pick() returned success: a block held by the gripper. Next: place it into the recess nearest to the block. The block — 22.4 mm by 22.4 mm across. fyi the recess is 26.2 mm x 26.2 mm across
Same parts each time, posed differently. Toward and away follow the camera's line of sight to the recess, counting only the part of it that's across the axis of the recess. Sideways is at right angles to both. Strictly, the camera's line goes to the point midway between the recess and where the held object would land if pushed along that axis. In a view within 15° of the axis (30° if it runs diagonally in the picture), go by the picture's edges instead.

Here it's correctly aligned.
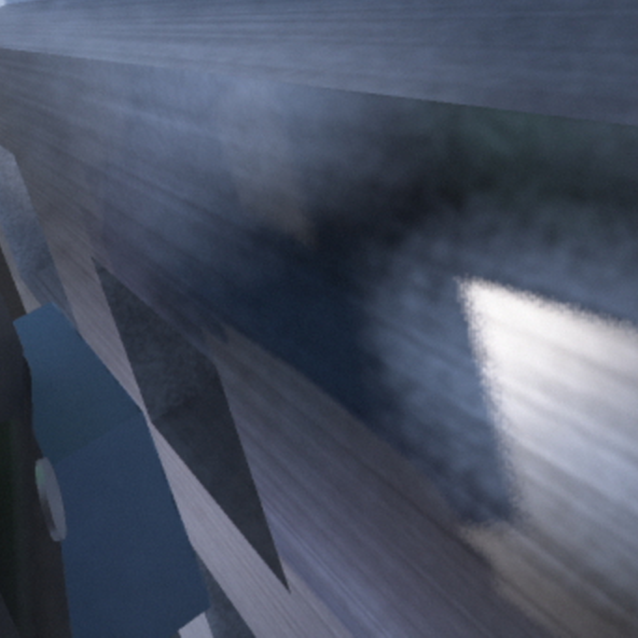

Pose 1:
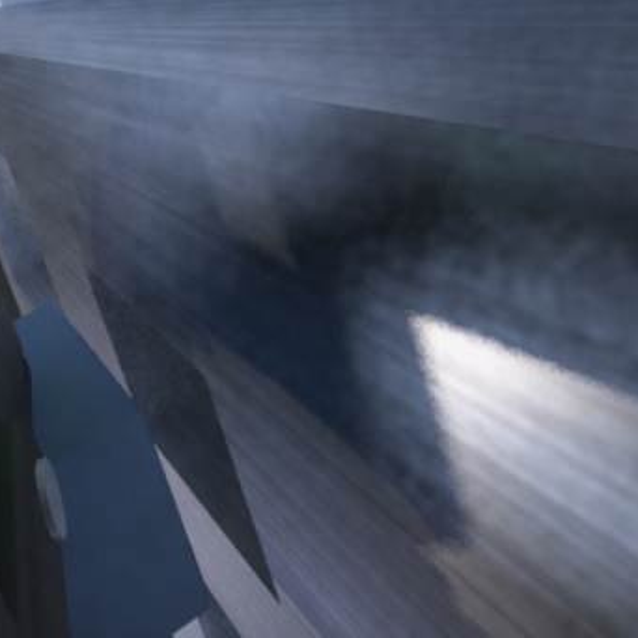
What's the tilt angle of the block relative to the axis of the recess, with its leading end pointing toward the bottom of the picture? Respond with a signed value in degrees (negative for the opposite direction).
0
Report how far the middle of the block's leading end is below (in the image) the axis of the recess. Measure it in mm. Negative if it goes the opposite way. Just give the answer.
-0.2
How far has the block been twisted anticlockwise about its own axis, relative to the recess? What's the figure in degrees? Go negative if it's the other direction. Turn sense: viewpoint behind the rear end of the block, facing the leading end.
0

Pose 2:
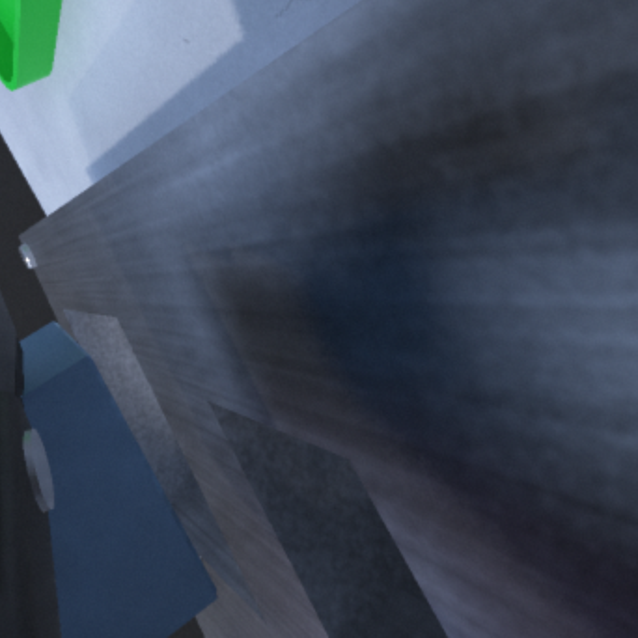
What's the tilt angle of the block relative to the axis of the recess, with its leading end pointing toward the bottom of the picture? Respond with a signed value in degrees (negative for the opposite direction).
-2
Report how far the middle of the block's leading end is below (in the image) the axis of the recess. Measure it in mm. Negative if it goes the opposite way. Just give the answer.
-18.6
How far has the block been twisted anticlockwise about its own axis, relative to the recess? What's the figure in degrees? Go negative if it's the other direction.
-3

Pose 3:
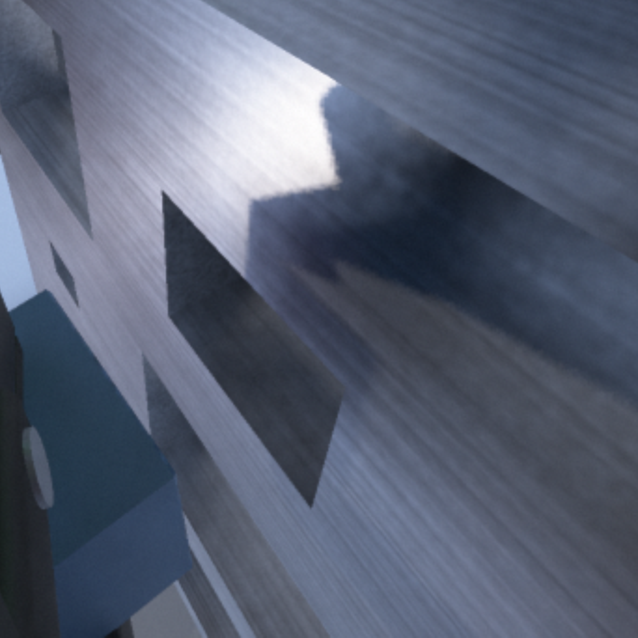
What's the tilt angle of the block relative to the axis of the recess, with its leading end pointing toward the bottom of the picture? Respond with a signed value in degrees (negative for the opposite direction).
-5
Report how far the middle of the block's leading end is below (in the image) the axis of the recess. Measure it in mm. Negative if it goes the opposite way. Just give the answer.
1.1
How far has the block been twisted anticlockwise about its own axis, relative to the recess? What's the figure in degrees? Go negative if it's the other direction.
2

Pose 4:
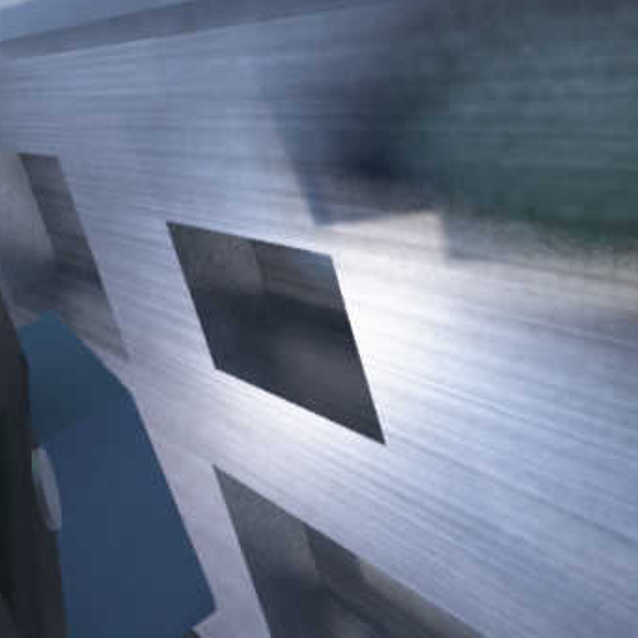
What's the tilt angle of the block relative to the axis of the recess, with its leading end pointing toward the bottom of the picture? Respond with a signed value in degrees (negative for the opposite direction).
10
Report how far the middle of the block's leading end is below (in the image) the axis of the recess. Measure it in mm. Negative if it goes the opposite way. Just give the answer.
-1.4
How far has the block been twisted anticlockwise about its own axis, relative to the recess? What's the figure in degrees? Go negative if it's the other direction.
6

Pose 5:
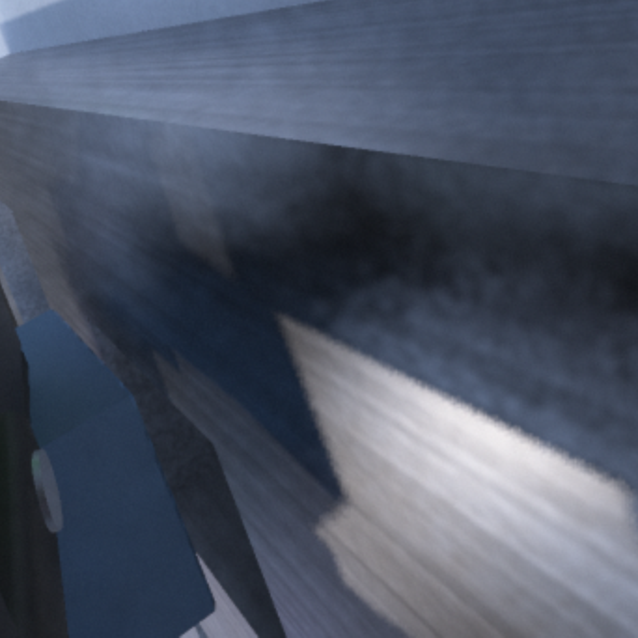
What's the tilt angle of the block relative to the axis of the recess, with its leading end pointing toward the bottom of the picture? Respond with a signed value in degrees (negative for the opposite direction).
0
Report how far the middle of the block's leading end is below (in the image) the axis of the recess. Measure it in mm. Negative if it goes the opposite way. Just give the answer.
-6.1
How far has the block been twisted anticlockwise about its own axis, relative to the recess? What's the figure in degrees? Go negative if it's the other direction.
1

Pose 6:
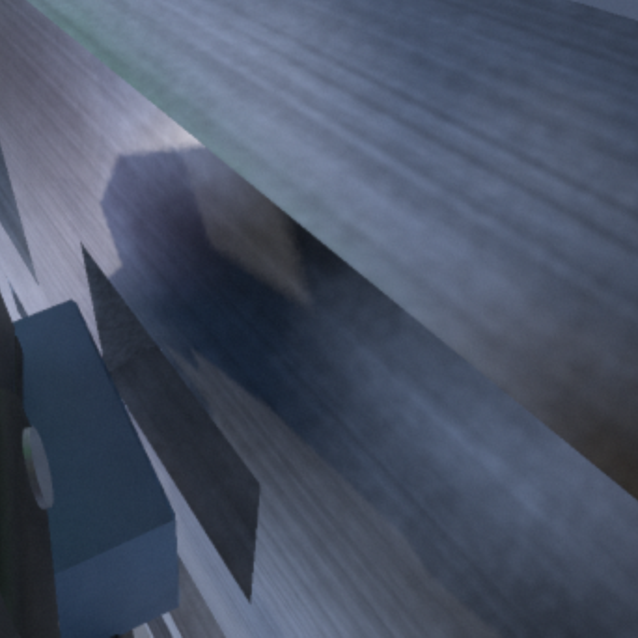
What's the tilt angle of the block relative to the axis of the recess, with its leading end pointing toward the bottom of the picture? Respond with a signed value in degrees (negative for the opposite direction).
7
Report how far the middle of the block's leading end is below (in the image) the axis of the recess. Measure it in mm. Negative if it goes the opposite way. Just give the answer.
0.8
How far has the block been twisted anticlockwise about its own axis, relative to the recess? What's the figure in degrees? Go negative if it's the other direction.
-1

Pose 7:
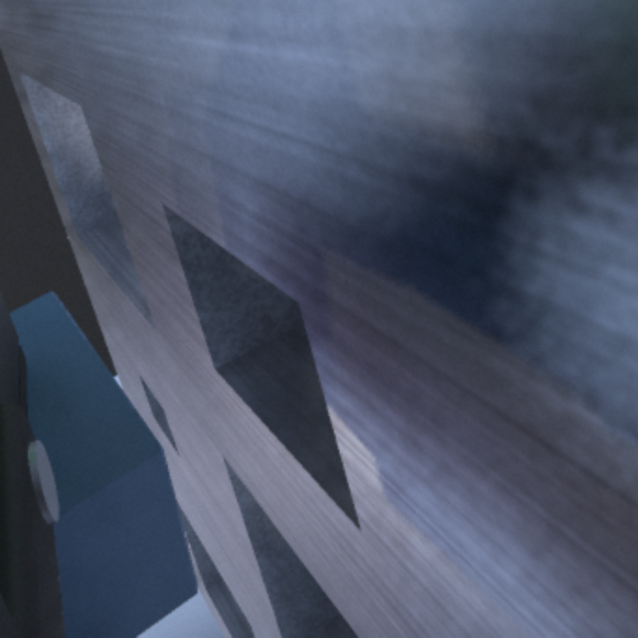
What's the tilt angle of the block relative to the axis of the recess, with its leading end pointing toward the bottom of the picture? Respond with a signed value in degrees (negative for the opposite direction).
-3
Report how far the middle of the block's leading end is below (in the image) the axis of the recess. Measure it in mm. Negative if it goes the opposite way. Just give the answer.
1.7
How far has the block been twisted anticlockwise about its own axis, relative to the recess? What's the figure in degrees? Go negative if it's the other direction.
-12
